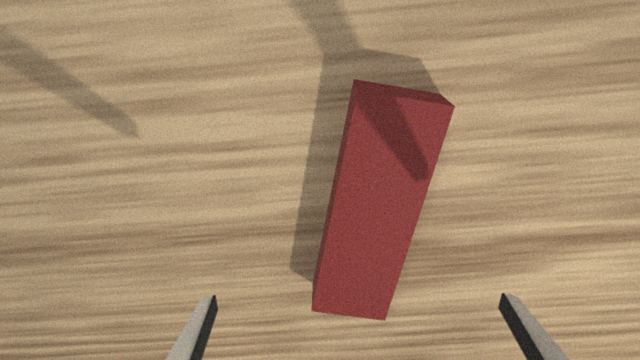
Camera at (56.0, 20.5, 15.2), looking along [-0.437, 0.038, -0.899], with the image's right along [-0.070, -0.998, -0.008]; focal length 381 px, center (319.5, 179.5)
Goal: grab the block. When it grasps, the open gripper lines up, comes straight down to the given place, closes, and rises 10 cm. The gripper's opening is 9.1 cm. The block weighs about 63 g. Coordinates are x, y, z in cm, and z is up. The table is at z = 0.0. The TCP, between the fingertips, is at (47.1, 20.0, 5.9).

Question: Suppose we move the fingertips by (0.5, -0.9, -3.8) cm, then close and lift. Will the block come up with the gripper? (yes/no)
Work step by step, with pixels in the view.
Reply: Open fingertips: (260, 224) and (485, 222)
Their height above the table: 2.1 cm
Way in: clear.
Between the pads: nothing. They close 0.2 cm short of it.
Answer: no

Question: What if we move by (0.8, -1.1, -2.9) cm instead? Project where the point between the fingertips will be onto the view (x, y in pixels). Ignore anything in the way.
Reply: (380, 228)

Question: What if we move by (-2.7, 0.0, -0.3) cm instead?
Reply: (358, 350)

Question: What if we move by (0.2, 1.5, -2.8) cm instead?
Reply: (312, 246)

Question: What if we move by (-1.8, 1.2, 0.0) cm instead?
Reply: (324, 343)
